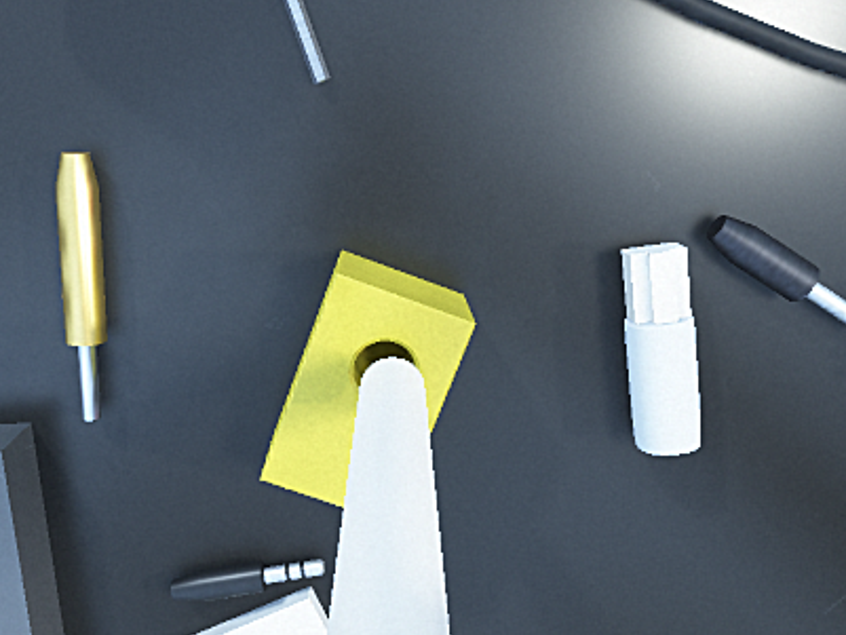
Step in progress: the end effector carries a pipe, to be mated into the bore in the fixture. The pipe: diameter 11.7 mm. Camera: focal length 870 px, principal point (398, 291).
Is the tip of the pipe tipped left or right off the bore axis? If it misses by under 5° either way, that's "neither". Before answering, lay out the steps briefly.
Tip at (392, 388)
50 mm back along its center line: (390, 511)
If it were straight, that would be at (398, 520)
The difference has a component of 7.7 px left
At about 7.95 px/mm, that's 7.7 / 7.95 = 1.0 mm
Its rear end leans asin(1.0 / 50) = 1° that way, so its tip points right
=> neither

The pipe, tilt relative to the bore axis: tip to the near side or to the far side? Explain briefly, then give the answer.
If it were straight, the pipe would be seen about 19° from end-on
It's seen about 18° from end-on
Its rear end leans 19 - 18 = 1° to the near side, so its tip points to the far side
=> far side

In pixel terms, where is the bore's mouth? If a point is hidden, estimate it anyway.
(384, 372)

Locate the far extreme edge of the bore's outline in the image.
(385, 402)

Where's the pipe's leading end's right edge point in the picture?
(424, 387)

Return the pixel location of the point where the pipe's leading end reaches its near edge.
(391, 357)

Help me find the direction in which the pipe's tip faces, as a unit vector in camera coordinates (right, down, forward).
[0.00, -0.20, 0.98]

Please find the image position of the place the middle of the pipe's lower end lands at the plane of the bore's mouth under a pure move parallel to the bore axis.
(391, 372)
